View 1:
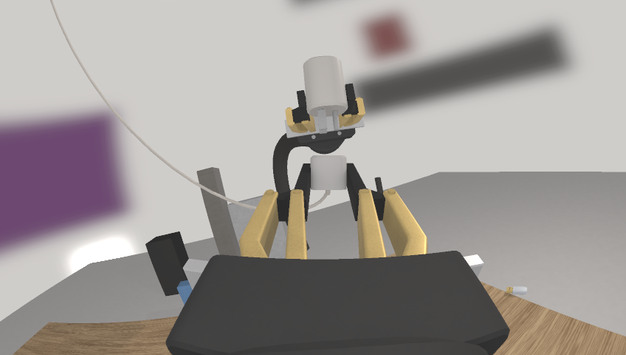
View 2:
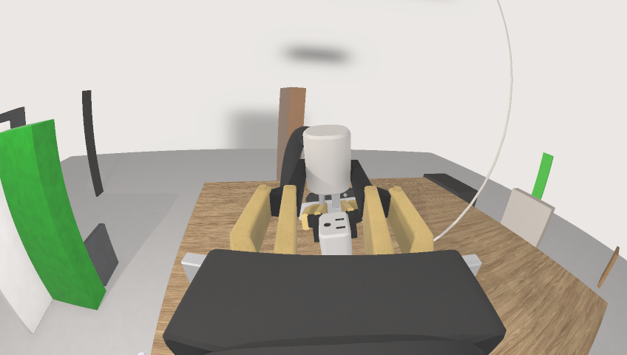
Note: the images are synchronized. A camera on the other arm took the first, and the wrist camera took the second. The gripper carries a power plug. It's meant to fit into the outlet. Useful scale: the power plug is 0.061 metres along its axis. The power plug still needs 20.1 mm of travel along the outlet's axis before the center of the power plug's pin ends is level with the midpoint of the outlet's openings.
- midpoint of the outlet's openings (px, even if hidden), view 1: [327, 156]
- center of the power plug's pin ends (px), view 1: [329, 130]
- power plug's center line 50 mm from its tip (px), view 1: [323, 75]
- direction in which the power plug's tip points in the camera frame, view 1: [0.09, 0.99, -0.06]
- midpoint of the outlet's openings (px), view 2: [334, 224]
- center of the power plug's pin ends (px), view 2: [329, 203]
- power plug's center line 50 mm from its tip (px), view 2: [327, 144]
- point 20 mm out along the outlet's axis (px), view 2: [331, 203]
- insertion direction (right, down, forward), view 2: [0.14, 0.92, 0.36]
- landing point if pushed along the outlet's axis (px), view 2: [332, 224]
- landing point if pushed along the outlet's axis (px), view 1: [330, 156]
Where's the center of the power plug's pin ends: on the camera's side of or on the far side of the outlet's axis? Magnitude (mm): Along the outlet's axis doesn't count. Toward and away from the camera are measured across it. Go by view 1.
0 mm
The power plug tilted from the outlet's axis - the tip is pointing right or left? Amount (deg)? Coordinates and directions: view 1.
right, 5°
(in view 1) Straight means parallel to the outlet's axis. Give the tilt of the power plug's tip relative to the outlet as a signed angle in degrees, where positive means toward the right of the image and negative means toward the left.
+5°
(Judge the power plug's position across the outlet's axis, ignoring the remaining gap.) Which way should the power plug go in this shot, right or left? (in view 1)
It should go left.
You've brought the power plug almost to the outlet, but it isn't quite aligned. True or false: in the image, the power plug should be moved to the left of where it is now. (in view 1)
True
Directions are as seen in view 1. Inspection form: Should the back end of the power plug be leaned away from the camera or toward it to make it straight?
The back end should be leaned 6° toward the camera.
